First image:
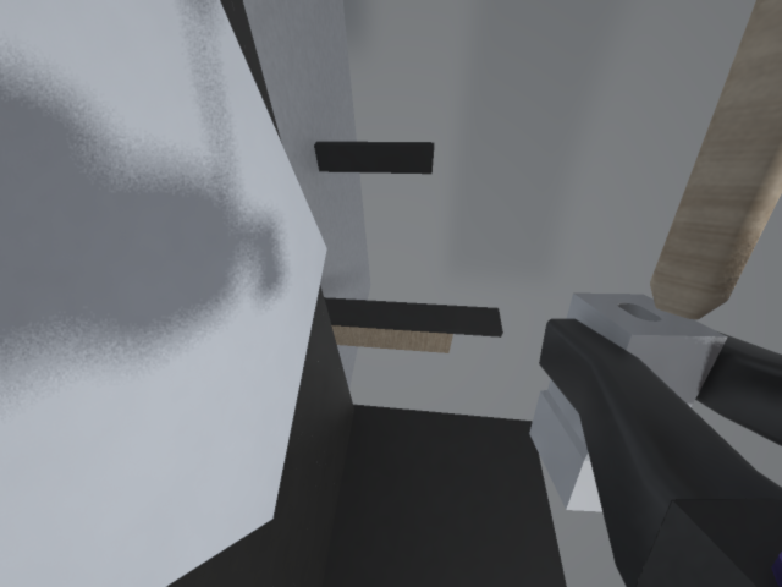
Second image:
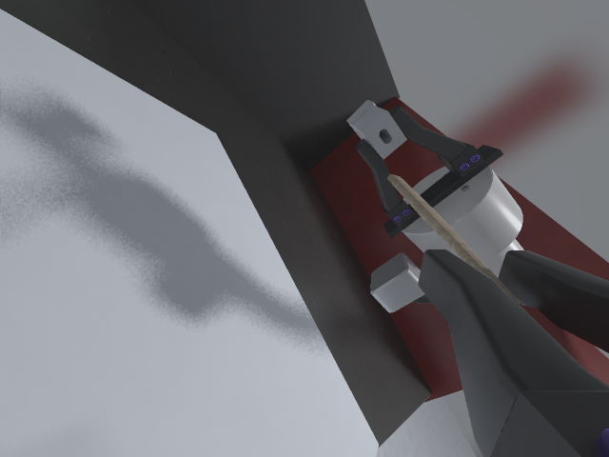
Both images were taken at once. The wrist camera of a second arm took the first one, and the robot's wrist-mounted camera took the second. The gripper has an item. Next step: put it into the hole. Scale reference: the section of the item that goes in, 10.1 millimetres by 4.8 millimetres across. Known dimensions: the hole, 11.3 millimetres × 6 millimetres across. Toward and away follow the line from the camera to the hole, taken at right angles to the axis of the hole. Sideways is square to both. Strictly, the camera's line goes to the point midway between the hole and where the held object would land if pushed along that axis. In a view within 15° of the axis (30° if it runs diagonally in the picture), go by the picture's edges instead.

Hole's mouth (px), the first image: [638, 311]
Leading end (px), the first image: [676, 312]
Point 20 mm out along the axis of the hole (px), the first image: [667, 232]
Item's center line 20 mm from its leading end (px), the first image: [729, 190]
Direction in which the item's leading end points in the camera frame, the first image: [0.00, 0.92, 0.40]
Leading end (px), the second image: [392, 176]
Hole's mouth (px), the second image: [385, 136]
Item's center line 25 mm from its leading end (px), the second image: [405, 190]
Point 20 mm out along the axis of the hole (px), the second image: [395, 143]
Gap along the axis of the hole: 10 mm
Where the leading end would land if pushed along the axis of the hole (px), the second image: [388, 171]
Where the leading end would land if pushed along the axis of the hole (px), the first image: [655, 361]
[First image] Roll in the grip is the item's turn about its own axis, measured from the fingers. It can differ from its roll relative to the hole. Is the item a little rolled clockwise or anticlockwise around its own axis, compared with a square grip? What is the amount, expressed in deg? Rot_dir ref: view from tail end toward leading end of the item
15.3° clockwise
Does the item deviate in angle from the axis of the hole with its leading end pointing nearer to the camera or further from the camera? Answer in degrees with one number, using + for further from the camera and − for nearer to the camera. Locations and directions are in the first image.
-0.4
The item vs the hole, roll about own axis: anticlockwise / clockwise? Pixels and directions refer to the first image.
Anticlockwise
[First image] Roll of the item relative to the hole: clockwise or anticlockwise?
Anticlockwise
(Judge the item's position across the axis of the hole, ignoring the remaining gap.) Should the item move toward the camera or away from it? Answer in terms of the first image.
away
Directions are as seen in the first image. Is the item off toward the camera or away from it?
toward
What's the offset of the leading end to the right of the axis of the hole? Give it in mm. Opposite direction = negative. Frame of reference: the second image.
+7
